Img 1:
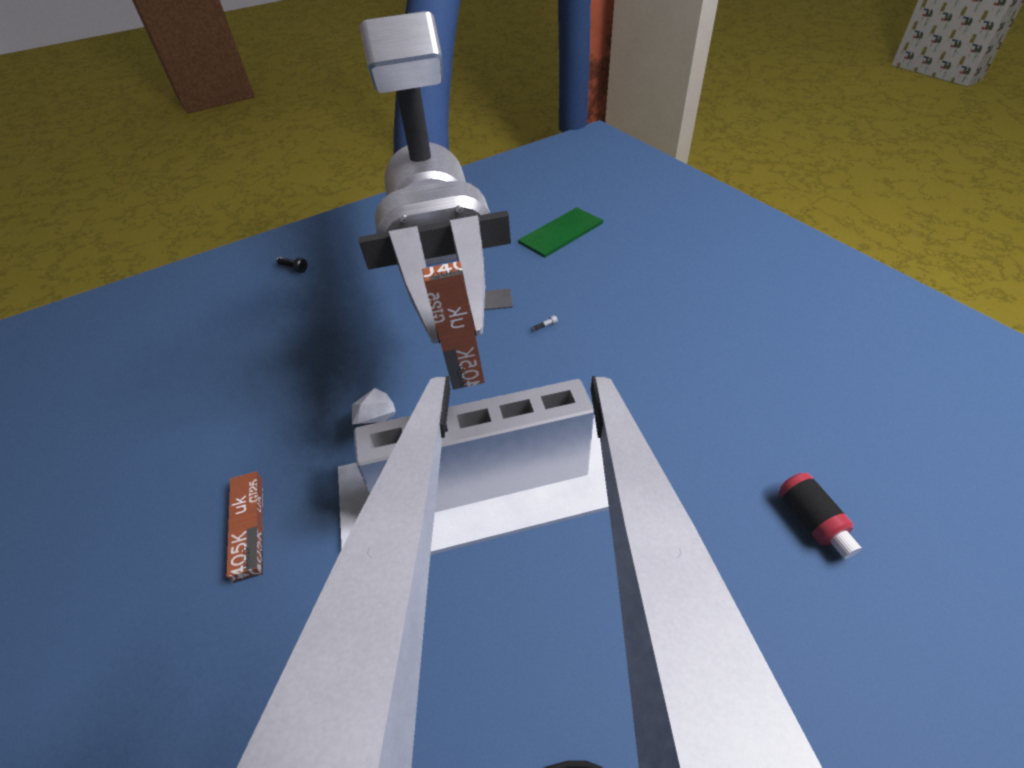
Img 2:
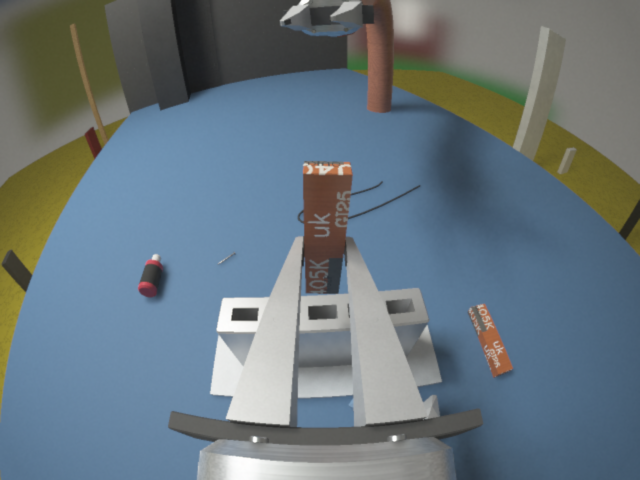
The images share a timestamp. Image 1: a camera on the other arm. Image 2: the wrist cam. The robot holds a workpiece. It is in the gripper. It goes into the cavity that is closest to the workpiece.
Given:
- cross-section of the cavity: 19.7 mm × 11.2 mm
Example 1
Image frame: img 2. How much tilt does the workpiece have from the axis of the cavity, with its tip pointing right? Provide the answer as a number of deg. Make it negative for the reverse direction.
-3
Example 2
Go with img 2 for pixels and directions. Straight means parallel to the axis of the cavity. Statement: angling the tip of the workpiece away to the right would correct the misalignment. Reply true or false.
true
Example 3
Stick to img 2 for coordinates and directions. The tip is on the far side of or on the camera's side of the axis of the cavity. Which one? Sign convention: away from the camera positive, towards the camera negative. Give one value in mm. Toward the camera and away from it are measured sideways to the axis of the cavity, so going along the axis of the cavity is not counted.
-1.8
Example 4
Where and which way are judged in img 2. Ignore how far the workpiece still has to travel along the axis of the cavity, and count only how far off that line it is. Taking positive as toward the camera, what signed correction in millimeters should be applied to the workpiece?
-1.8 mm
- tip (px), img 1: (467, 380)
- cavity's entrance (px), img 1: (474, 418)
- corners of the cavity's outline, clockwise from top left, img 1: (456, 414), (487, 408), (491, 421), (460, 428)
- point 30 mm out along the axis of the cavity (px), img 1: (469, 385)
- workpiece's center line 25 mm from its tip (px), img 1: (460, 349)
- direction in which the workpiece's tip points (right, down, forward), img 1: [0.10, 0.67, 0.74]
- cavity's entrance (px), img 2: (322, 312)
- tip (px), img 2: (322, 286)
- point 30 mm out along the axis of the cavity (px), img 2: (321, 286)
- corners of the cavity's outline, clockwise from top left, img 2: (308, 305), (336, 304), (337, 318), (308, 320)
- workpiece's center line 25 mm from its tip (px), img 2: (323, 258)
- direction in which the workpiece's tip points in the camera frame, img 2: [-0.02, 0.71, 0.70]
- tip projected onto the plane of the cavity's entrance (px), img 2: (323, 314)
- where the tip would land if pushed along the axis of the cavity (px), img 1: (473, 416)
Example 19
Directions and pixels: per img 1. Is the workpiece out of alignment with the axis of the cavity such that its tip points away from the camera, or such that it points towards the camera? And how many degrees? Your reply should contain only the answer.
0°
